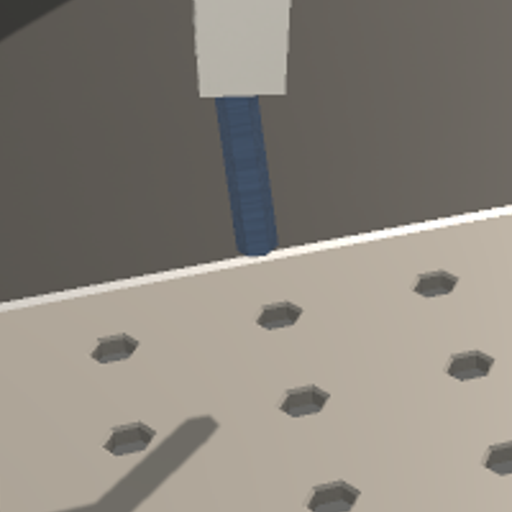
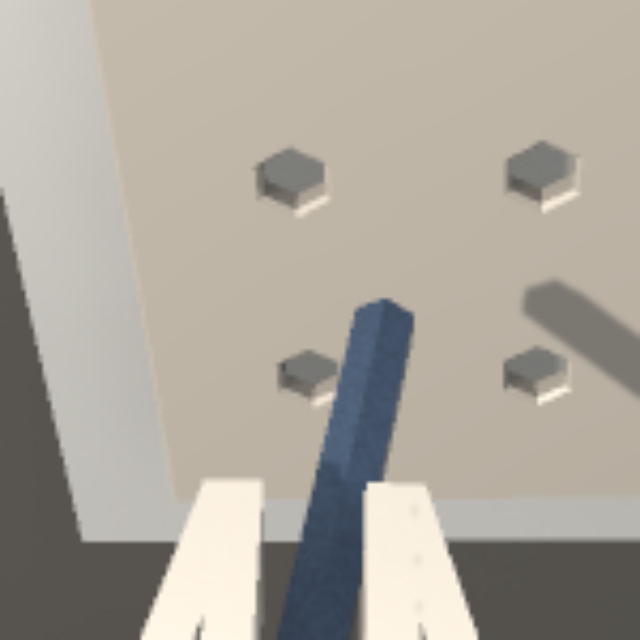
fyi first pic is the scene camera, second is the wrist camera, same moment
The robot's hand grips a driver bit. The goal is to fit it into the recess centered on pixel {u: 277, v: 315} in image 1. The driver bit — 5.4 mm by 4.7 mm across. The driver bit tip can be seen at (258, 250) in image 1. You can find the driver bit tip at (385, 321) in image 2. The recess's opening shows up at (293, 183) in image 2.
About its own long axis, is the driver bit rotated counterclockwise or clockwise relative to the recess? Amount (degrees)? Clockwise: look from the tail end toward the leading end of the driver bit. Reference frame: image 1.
clockwise, 5°
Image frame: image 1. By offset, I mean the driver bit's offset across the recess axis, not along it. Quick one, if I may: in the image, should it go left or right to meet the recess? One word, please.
right
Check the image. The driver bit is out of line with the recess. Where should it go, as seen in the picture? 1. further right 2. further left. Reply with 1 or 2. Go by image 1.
1
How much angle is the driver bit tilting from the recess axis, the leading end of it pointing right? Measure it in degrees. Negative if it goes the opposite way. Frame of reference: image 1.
0
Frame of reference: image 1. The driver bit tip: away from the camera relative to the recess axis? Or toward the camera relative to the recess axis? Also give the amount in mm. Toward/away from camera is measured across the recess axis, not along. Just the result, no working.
toward, 9 mm
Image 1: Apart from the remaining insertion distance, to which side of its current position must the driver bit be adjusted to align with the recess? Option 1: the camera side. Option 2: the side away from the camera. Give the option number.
2
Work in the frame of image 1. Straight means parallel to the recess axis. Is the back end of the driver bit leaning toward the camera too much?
No
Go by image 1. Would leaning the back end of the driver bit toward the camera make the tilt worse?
No
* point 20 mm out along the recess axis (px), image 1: (261, 193)
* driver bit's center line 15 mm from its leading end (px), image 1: (243, 147)
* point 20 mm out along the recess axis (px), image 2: (276, 332)
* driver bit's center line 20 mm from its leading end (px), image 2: (346, 494)
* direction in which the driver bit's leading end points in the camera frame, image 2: [0.17, -0.72, 0.67]
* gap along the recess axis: 16 mm
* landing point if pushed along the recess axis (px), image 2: (391, 200)
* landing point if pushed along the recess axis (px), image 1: (271, 350)
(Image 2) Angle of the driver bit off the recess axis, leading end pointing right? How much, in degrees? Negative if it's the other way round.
6
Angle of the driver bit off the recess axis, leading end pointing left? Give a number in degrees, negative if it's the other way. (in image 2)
-6
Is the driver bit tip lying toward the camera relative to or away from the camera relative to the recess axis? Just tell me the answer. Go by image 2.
away
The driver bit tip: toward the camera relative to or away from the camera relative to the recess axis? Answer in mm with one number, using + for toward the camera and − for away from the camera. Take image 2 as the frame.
-1
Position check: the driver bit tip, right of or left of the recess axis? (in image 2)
right
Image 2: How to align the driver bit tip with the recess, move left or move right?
left
